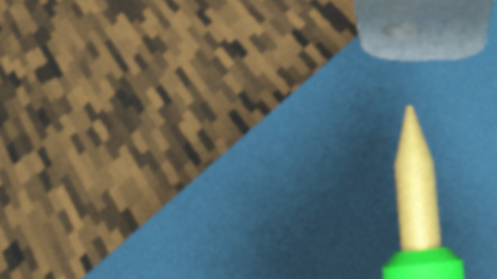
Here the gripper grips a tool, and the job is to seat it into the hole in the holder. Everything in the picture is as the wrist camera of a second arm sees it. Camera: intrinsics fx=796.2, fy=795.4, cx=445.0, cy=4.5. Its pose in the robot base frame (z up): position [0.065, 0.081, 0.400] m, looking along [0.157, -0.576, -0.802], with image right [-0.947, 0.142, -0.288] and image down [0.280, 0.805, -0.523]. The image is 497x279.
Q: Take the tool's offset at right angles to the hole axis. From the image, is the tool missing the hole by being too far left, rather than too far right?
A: No
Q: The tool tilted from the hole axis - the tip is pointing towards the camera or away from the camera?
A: towards
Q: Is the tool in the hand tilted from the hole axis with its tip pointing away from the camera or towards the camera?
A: towards
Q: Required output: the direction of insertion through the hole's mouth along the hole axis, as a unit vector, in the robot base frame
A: [-0.17, -0.98, 0.13]
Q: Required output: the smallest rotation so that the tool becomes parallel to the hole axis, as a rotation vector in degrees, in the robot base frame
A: [9, -2, -2]
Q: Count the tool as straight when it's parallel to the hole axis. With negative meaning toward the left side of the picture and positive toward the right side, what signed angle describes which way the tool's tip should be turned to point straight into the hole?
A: +5°
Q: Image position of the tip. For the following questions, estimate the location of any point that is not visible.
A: (409, 106)
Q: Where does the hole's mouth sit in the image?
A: (401, 31)
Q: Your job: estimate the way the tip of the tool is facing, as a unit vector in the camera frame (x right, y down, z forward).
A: [-0.10, -0.95, 0.30]
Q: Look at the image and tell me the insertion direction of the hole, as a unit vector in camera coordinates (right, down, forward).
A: [-0.02, -0.90, 0.43]
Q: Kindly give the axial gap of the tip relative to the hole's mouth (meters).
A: 0.0121 m
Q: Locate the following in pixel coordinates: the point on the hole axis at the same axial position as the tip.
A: (401, 103)
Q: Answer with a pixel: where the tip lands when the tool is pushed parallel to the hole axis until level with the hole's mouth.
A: (409, 34)
